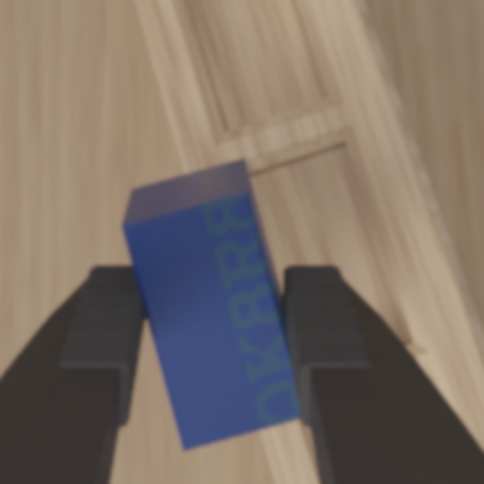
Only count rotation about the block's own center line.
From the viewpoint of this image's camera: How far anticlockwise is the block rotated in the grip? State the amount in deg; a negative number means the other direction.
15

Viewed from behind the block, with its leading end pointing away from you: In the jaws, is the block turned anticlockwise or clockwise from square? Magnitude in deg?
anticlockwise, 15 degrees

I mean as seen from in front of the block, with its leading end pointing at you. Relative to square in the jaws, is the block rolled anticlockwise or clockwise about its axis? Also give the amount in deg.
clockwise, 15 degrees
